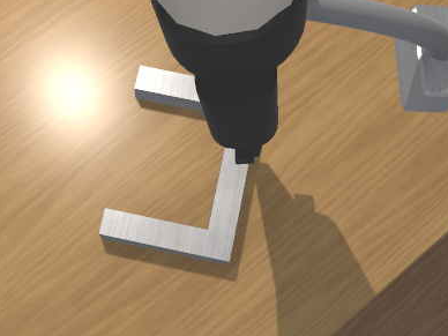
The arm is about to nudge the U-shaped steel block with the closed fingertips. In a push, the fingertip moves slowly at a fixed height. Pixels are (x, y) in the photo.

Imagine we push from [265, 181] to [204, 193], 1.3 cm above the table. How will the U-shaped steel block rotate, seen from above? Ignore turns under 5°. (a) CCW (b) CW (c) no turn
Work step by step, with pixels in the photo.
In the photo, it goes mostly left.
The center of mass is at [199, 167].
The push's line passes below the center of mass.
Pushing left, below the center of mass, turns it clockwise.
Answer: b
